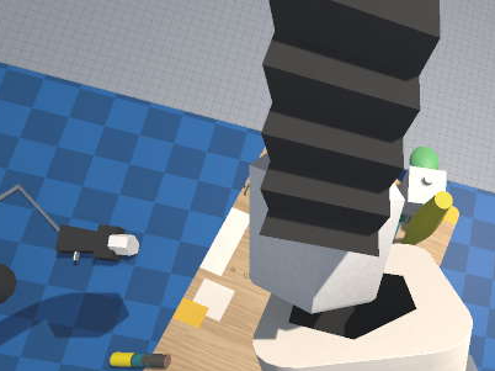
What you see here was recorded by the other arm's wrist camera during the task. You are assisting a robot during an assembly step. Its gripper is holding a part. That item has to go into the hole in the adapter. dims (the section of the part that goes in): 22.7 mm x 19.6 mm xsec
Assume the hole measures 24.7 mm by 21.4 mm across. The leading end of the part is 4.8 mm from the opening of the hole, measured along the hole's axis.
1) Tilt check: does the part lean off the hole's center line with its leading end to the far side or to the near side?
far side
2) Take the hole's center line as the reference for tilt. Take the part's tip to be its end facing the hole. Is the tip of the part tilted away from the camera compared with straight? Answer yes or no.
yes
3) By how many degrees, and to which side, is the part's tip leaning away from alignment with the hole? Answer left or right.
17 degrees, left
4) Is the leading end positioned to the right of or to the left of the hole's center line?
left
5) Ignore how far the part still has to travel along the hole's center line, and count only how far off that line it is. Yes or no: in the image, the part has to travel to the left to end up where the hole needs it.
No
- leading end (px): x=316, y=276
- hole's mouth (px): x=351, y=296
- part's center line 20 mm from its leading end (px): x=336, y=150
